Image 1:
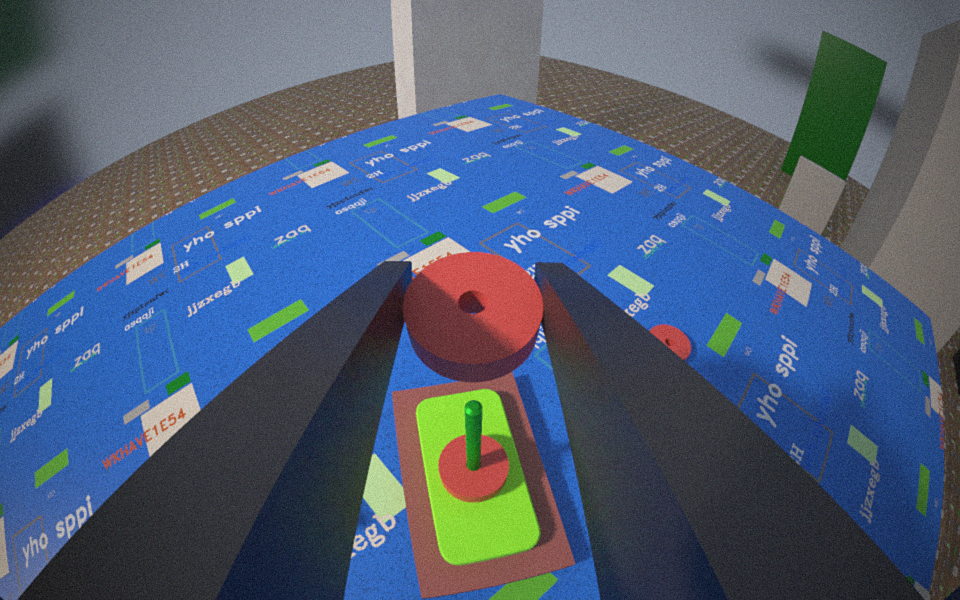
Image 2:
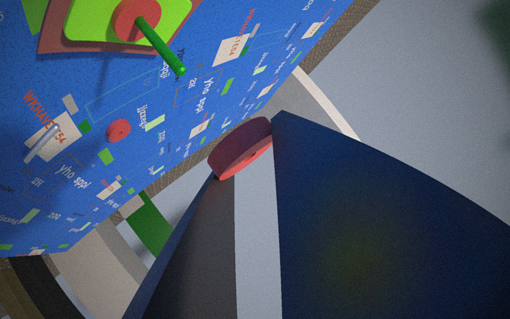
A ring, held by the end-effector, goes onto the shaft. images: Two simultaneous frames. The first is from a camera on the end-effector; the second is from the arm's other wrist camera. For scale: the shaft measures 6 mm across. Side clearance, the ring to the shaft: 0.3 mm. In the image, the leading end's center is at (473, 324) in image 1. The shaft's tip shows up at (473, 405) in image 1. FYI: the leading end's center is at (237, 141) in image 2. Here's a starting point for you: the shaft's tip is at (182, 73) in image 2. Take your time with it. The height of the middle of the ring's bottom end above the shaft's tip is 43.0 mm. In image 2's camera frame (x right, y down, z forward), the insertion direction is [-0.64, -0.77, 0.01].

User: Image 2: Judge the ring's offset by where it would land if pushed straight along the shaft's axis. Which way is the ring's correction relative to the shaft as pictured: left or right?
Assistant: Right
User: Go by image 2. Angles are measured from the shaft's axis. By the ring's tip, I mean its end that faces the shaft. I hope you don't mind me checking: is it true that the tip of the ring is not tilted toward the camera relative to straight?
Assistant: Yes
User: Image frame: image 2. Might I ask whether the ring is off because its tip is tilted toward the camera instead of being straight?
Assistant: No
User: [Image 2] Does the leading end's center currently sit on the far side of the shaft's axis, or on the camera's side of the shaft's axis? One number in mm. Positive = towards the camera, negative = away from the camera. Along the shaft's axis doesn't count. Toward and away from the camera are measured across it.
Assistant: +3
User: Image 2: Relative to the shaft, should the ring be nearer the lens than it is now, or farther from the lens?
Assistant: Farther
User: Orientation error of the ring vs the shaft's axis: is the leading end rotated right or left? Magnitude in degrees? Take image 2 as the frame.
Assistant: Right, 2°
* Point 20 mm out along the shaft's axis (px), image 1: (473, 370)
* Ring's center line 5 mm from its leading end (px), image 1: (473, 311)
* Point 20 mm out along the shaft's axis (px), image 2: (206, 102)
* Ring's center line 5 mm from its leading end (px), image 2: (244, 150)
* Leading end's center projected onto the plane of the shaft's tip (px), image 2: (180, 72)
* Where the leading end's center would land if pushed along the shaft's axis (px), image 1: (473, 412)
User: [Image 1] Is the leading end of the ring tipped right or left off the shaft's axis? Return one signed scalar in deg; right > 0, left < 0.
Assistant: +1
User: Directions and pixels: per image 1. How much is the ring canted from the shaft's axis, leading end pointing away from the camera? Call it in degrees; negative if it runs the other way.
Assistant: +8
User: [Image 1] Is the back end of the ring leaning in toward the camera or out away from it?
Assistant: toward
